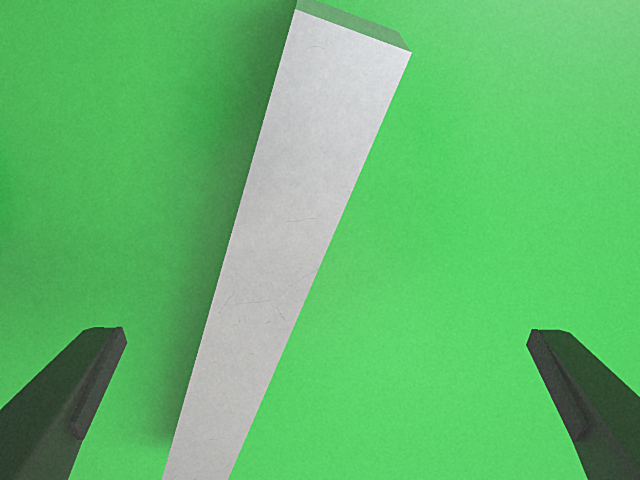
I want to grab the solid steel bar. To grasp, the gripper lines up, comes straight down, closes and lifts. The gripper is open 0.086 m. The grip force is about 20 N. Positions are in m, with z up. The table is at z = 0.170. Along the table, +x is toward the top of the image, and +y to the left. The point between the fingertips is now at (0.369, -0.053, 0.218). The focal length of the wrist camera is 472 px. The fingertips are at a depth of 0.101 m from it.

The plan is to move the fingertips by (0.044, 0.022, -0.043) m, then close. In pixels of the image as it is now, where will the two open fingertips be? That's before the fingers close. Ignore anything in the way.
(51, 65) and (416, 68)

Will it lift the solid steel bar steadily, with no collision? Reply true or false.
false
